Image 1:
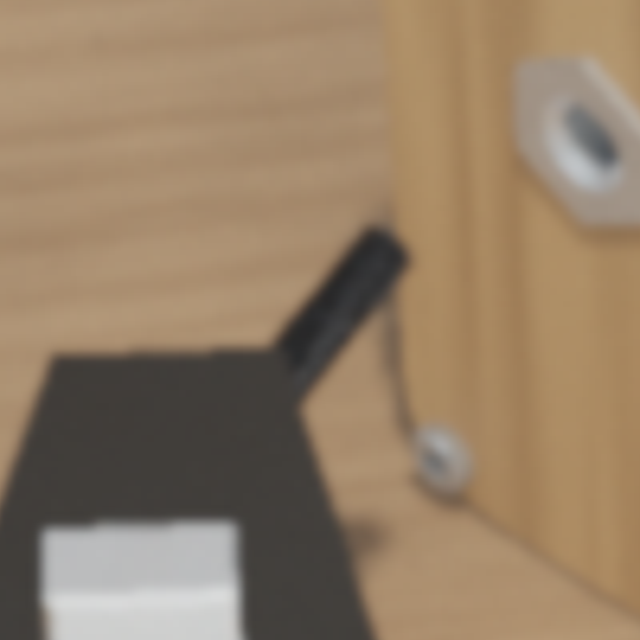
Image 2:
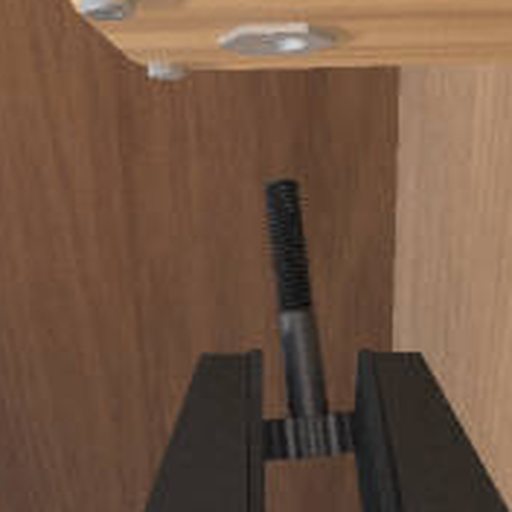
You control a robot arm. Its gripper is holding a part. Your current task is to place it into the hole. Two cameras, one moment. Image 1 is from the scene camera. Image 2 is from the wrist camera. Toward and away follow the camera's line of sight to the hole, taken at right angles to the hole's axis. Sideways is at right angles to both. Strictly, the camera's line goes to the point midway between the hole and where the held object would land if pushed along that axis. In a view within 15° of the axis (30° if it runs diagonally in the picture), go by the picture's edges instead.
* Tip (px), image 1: (387,247)
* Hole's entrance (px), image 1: (582,145)
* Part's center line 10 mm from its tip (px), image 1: (317,334)
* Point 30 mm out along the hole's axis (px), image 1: (311,340)
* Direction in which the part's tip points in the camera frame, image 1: [0.49, -0.63, 0.60]
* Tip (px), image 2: (280,183)
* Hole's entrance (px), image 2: (276,44)
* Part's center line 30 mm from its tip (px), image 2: (311,432)
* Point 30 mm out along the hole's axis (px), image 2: (281,271)
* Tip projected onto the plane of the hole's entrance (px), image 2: (277,49)
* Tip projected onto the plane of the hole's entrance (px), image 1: (553,129)
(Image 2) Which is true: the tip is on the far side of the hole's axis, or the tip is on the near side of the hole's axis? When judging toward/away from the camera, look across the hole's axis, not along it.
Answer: Far side
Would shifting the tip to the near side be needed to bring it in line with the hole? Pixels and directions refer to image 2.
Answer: Yes
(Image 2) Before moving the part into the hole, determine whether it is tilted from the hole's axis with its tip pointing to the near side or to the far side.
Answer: Far side
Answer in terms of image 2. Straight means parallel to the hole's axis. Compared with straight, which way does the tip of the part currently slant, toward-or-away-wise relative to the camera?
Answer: Away from the camera
